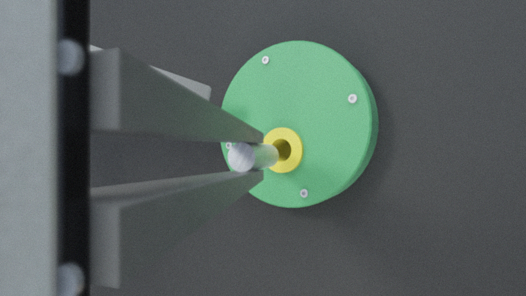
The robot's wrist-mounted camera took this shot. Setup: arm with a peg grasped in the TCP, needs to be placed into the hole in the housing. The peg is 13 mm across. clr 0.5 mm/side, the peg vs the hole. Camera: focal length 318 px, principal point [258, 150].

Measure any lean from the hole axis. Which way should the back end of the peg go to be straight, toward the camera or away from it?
Away from the camera, by 11.4°.
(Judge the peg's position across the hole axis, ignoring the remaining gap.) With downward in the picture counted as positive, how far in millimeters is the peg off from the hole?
+3.1 mm
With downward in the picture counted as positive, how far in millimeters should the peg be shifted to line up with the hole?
-3.1 mm
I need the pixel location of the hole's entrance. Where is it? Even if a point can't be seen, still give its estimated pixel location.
[280, 150]
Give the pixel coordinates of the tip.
[267, 155]
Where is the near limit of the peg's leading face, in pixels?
[278, 155]
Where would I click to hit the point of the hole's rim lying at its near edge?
[291, 149]
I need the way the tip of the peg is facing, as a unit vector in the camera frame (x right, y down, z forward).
[0.32, 0.00, 0.95]
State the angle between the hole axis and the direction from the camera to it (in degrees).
26.2°
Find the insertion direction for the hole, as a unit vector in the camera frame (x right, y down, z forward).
[0.50, 0.00, 0.86]
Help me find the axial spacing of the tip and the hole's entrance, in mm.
16.5 mm
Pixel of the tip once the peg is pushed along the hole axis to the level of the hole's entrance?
[280, 155]
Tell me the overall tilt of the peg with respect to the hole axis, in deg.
11.4°
